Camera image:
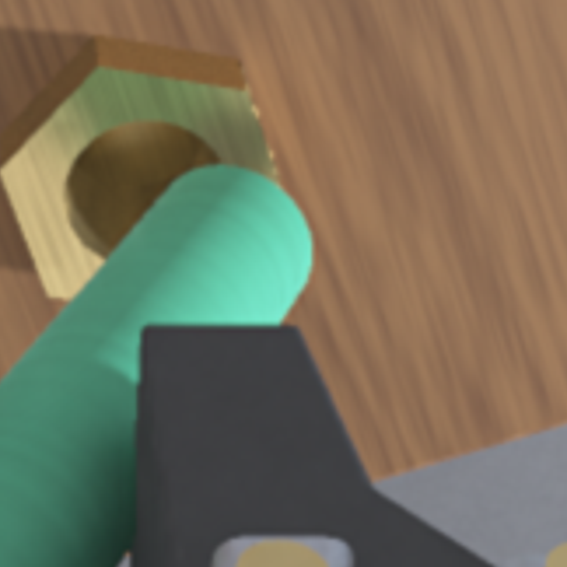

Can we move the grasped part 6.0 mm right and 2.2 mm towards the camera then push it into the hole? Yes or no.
No. That move goes the wrong way. Swing the grasped part's rear end 23.6° right and 7.2° away from the camera, pivoting on its tip. Shift the grasped part 6.0 mm left and 2.2 mm towards the camera. Then guide it straight in.
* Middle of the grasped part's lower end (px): (232, 241)
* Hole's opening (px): (146, 195)
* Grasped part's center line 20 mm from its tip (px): (143, 358)
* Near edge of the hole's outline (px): (131, 122)
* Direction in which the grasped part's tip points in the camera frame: [0.40, -0.29, 0.87]
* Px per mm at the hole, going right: 12.4
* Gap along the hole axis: 6.1 mm
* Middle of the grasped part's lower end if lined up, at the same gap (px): (152, 231)
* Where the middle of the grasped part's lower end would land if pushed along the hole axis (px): (223, 205)
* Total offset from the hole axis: 6.4 mm
